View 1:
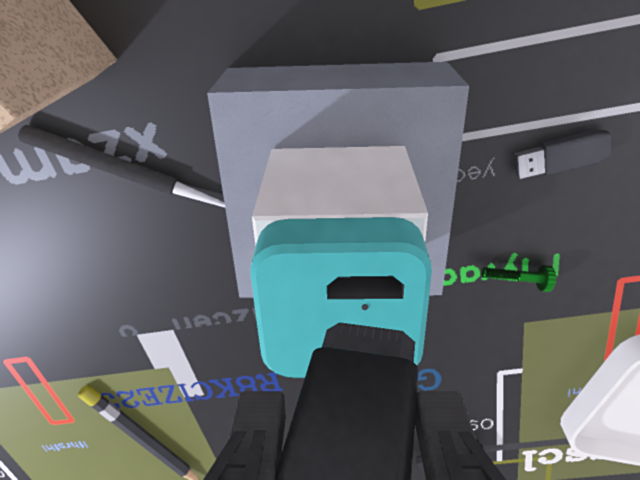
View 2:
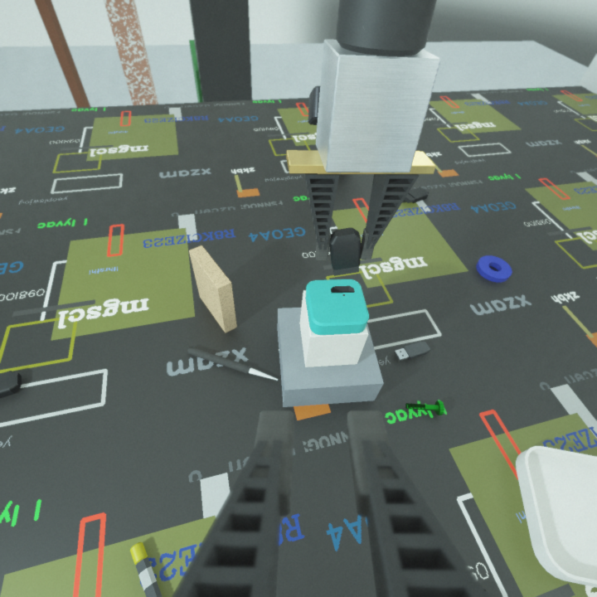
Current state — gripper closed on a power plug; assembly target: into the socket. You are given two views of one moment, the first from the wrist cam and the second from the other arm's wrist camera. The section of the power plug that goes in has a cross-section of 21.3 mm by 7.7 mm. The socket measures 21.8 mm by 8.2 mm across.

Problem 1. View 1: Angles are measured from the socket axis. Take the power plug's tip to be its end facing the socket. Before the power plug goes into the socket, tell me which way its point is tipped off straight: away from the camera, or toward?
Toward

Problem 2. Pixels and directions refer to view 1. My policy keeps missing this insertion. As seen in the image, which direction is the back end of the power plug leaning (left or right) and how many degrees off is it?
Left, 12 degrees

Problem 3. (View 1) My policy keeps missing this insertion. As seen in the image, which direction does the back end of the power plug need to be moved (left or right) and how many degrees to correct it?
Right, 12 degrees

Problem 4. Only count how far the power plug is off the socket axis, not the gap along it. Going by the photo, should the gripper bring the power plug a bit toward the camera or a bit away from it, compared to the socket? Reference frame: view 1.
A bit away from the camera, 2 mm.
